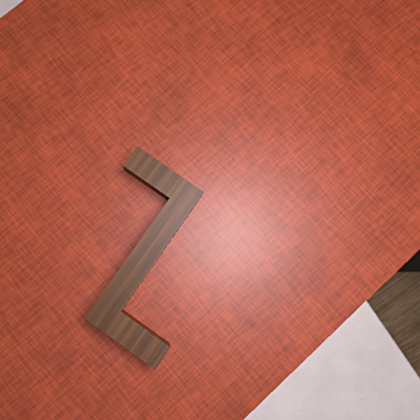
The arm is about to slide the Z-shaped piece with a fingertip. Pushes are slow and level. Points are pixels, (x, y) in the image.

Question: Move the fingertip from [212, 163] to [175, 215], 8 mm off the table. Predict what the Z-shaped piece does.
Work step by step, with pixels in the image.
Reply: In the image, it goes mostly down.
The center of mass is at [146, 253].
The push's line passes through the center of mass.
Pushing down, through the center of mass, slides it with almost no turn.
Answer: It slides along with almost no turn.
